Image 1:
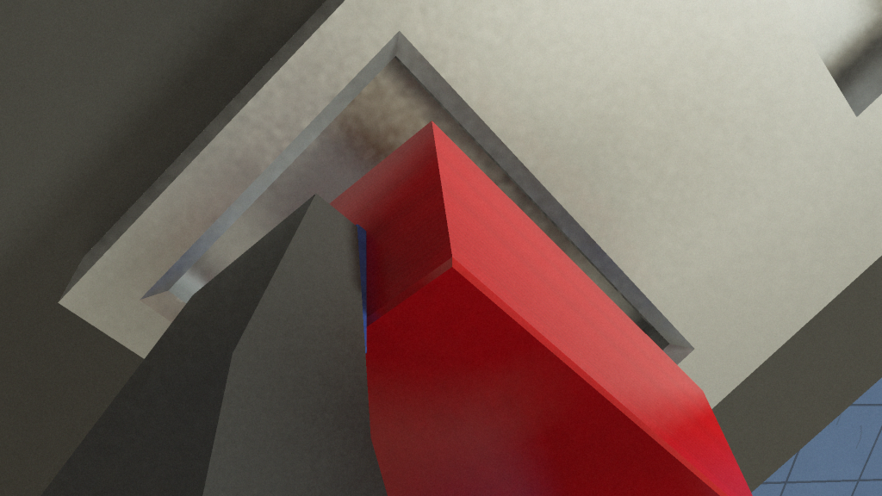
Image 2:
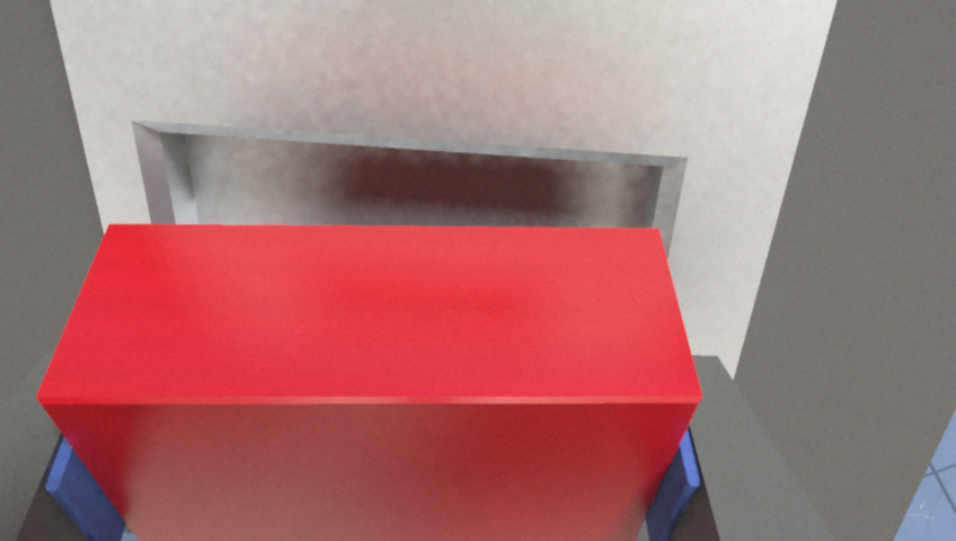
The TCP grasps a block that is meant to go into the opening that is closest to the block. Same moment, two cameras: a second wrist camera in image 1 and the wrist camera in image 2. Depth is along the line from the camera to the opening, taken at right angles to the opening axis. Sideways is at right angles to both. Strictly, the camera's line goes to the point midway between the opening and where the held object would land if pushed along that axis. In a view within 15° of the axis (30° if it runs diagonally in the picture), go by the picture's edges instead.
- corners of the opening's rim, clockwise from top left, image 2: (151, 138), (665, 173), (618, 431), (199, 397)
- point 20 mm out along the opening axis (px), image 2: (376, 406)
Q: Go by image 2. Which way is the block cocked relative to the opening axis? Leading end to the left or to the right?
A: left
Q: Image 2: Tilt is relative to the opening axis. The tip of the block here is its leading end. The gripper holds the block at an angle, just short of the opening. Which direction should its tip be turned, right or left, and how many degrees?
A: Right, 9.9 degrees
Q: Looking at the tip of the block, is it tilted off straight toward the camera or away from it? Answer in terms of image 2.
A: Toward
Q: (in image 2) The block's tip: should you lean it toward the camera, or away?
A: away
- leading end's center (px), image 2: (395, 328)
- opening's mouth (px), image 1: (450, 327)
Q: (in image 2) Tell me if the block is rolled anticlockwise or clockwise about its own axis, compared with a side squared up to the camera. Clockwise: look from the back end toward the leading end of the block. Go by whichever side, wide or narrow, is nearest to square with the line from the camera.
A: anticlockwise
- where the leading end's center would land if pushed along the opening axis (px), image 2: (406, 292)
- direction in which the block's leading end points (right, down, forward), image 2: [-0.03, -0.74, 0.67]
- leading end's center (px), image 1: (472, 352)
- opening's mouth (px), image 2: (406, 298)
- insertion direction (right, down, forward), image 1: [-0.24, -0.37, 0.90]
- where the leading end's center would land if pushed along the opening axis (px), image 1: (455, 322)
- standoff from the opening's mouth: 7.7 mm
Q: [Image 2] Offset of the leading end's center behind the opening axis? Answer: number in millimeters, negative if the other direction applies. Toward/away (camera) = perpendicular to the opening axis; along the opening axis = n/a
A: -0.9
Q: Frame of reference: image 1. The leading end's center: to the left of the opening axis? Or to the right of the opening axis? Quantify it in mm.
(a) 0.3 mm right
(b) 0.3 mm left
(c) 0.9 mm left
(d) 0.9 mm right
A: d
